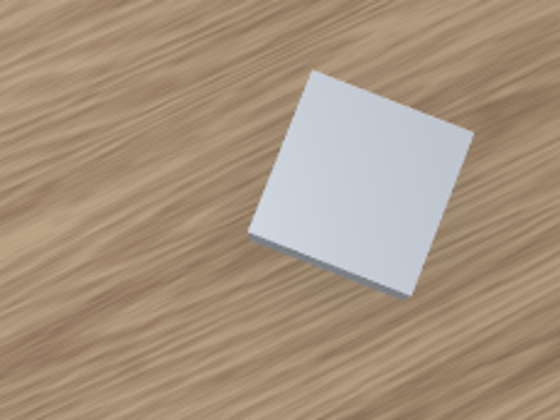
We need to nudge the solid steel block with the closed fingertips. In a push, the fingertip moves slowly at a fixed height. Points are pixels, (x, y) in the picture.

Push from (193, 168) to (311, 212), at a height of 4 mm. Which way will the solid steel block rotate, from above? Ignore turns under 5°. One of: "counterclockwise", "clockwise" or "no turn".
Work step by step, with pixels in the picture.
In the picture, it goes mostly right.
The center of mass is at (358, 188). Projected to the push's height, it's at (356, 192).
The push's line passes below the center of mass.
Pushing right, below the center of mass, turns it counterclockwise.
Answer: counterclockwise
